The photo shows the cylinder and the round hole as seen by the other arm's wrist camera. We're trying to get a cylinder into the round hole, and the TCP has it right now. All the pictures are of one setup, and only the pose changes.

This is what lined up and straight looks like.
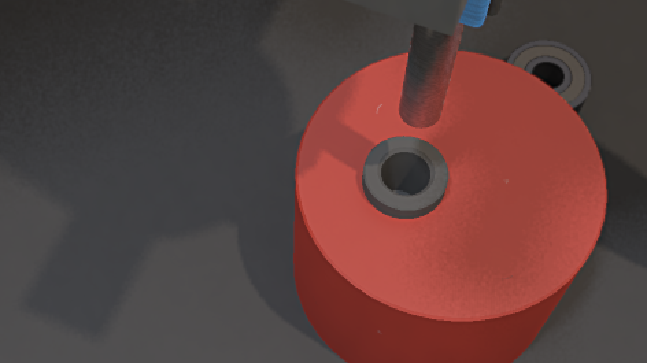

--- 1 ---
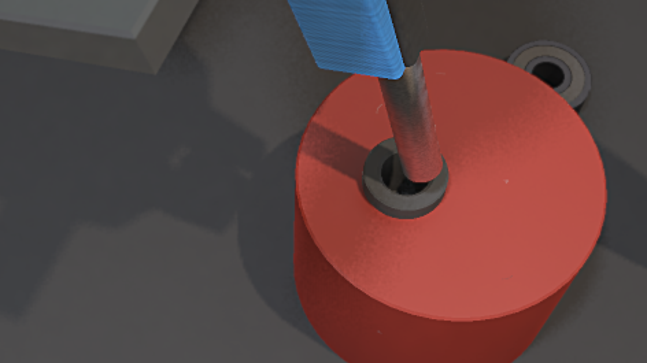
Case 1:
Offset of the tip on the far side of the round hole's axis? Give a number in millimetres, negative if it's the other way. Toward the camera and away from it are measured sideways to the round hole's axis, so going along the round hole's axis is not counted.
-2.4
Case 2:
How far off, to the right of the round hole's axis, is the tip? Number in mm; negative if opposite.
3.0

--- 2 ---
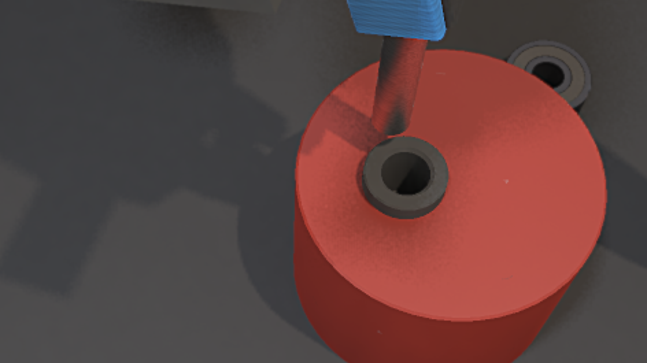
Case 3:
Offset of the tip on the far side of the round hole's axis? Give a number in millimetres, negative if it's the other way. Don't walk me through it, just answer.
7.6
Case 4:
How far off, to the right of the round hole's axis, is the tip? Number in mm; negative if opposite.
-5.3

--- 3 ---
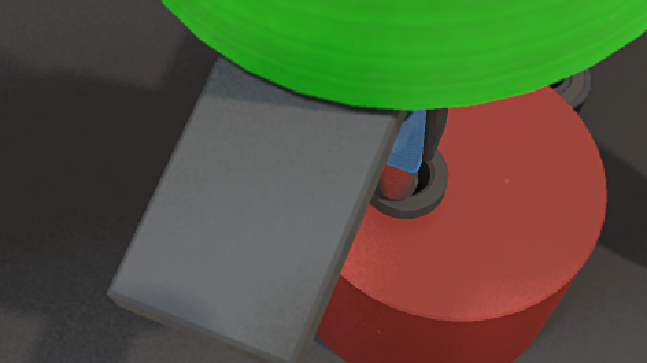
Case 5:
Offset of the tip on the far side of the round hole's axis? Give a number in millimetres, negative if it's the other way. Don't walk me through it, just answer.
-3.8
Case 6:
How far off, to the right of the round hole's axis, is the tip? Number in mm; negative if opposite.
-1.4

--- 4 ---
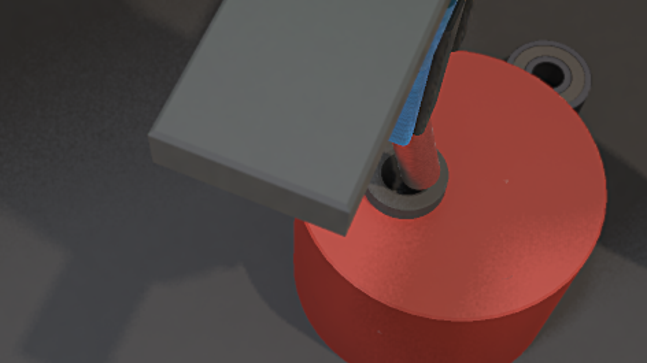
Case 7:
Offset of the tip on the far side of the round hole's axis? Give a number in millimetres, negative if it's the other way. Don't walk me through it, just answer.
-1.5
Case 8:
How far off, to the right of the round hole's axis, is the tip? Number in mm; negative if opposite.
2.9

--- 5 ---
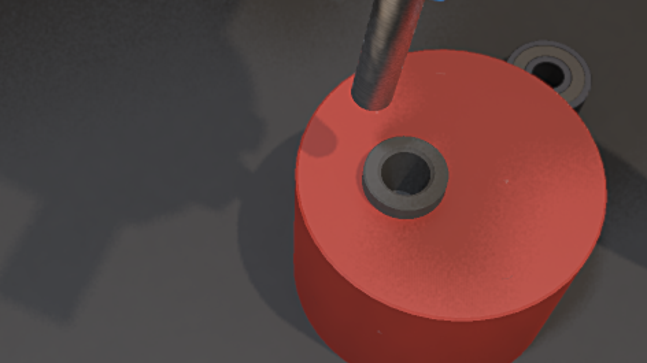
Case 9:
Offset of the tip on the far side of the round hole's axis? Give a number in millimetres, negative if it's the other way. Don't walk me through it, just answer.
1.4
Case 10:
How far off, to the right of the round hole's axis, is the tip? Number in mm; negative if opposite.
-9.5

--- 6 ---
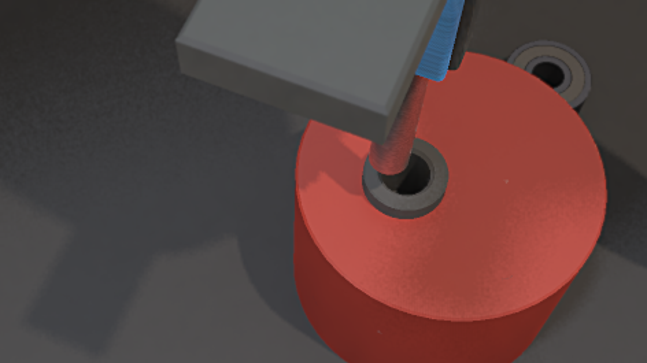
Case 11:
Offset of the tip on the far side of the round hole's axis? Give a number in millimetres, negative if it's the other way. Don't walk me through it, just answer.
-4.0
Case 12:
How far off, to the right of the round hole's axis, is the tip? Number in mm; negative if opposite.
-4.0

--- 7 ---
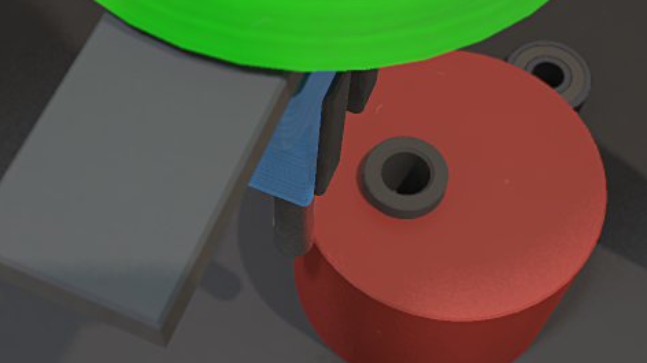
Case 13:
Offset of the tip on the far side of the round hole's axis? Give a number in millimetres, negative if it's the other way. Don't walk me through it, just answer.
-19.5
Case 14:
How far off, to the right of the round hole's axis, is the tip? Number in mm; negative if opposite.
-21.3
